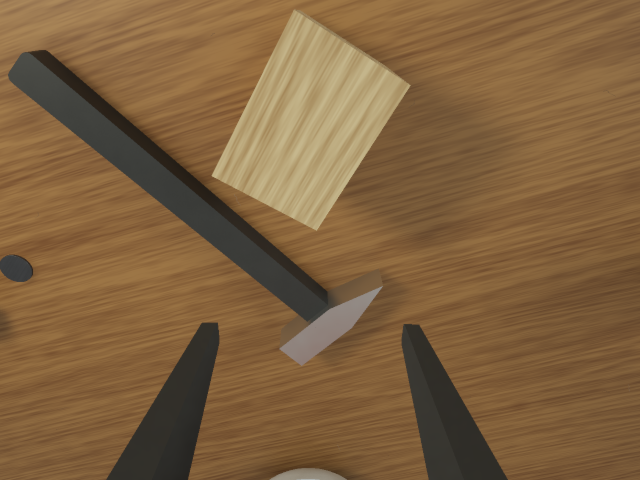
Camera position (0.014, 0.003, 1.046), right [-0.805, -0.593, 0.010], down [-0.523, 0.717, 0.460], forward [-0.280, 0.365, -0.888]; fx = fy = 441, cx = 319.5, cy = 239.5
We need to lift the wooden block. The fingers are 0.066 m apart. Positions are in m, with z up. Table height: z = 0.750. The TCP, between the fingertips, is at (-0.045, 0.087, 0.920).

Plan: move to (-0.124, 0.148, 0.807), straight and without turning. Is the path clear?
Yes
